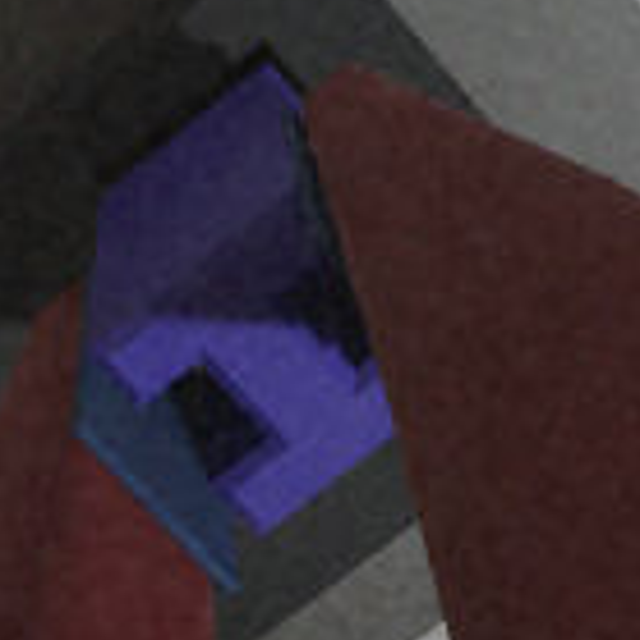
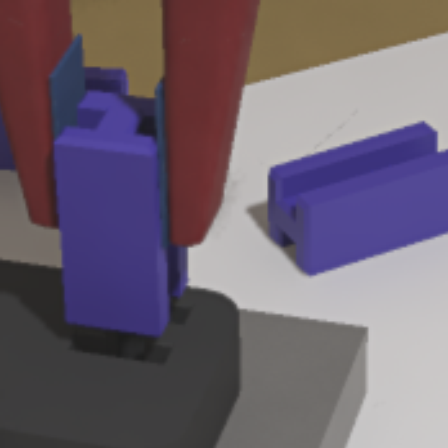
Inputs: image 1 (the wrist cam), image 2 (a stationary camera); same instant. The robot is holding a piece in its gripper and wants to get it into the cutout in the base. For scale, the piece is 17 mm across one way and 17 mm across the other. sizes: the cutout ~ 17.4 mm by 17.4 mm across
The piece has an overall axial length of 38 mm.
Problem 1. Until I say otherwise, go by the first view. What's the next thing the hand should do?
It's lined up and straight, so slide it straight in.
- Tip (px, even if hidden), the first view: (252, 204)
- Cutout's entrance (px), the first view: (249, 187)
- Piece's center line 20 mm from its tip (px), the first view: (264, 281)
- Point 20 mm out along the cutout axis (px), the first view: (260, 260)
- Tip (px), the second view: (128, 306)
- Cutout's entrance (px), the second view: (129, 327)
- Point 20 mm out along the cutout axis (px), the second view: (124, 232)
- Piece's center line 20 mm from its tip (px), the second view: (123, 210)
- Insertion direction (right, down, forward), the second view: [0.08, 0.80, 0.59]
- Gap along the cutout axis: 0.005 m
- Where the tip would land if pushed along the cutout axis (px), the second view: (129, 327)
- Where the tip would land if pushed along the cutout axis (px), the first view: (249, 188)

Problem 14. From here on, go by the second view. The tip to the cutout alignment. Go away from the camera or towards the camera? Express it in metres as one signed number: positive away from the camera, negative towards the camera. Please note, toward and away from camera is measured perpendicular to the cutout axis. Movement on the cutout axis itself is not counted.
0.000
